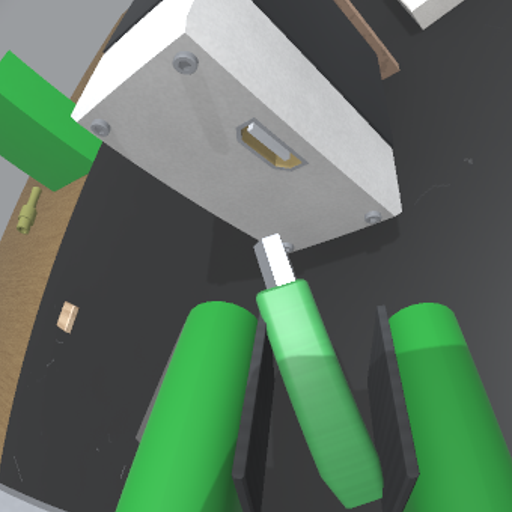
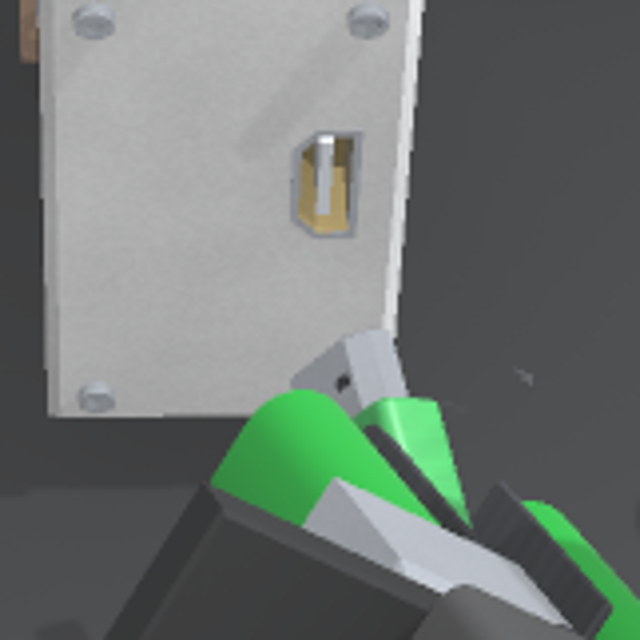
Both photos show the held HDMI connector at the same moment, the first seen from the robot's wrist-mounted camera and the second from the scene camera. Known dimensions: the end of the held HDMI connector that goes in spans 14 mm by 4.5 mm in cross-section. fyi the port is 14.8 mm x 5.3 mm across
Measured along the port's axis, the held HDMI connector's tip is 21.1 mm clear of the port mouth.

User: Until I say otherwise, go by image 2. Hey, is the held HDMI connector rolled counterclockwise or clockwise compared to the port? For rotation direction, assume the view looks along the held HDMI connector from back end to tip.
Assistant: clockwise

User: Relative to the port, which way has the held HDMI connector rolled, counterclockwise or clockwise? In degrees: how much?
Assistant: clockwise, 30°

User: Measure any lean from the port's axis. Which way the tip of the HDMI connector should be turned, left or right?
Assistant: It should be turned to the right.

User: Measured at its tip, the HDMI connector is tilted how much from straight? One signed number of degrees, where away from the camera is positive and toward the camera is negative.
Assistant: -16°

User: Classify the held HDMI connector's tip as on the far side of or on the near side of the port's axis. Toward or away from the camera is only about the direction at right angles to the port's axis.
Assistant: far side
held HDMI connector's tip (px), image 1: (271, 251)
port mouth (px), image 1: (269, 148)
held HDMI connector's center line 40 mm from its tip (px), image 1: (359, 478)
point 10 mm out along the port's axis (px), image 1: (265, 191)
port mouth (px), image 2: (325, 184)
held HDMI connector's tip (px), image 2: (333, 358)
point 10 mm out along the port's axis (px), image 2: (329, 259)
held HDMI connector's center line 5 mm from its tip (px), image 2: (345, 403)
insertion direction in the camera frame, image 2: [-0.03, -0.84, 0.54]
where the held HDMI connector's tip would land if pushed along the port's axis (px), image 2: (325, 200)
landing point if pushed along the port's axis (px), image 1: (277, 154)
